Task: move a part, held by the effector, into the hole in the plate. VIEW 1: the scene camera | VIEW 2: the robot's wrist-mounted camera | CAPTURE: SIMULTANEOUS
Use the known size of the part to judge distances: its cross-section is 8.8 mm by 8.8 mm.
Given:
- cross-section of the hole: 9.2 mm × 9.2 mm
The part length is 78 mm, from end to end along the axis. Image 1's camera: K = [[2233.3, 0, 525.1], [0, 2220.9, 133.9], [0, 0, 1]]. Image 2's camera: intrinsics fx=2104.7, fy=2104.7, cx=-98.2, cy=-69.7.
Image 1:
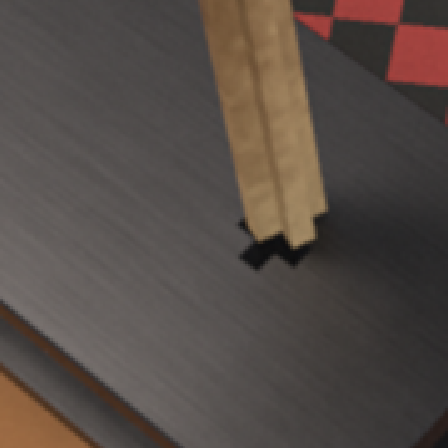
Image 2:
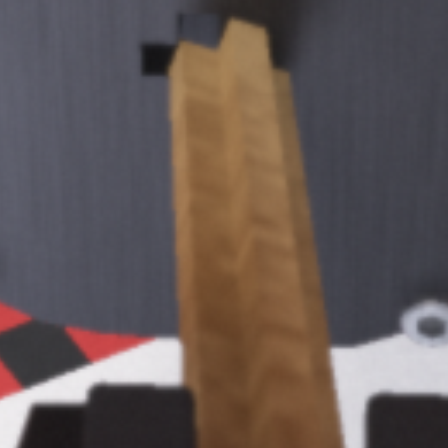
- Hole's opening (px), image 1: [274, 237]
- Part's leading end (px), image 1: [287, 219]
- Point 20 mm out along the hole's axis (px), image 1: [252, 150]
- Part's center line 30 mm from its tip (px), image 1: [252, 41]
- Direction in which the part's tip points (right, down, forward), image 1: [0.05, 0.66, 0.75]
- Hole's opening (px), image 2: [198, 62]
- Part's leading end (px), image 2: [228, 70]
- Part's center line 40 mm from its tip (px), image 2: [256, 363]
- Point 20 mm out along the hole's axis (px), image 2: [170, 219]
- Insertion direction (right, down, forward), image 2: [0.22, -0.51, 0.83]
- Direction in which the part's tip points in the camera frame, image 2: [0.10, -0.39, 0.92]
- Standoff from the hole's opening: 0.9 mm
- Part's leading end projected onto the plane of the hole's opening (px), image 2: [229, 63]
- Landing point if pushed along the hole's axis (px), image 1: [288, 223]
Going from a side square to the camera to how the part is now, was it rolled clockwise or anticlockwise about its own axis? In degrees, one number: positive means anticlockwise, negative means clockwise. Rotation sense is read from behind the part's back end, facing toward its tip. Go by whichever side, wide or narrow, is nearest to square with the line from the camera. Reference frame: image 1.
17.9
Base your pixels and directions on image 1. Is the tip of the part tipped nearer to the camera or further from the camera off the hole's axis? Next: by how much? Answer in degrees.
Nearer, 10.6 degrees
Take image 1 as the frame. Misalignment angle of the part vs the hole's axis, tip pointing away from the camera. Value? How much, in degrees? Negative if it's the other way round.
-10.6
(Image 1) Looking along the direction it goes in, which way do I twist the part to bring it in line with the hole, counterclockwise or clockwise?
Twist it 19.6° counterclockwise.
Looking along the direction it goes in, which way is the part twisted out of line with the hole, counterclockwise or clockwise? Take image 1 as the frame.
It's twisted 19.6° clockwise out of line.
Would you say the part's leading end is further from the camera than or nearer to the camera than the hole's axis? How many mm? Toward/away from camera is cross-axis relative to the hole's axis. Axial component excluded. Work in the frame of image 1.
Further, 1.4 mm
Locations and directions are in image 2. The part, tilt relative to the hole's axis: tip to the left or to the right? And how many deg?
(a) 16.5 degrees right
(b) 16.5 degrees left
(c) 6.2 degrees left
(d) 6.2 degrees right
c
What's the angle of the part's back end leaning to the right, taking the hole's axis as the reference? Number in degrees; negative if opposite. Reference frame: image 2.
6.2
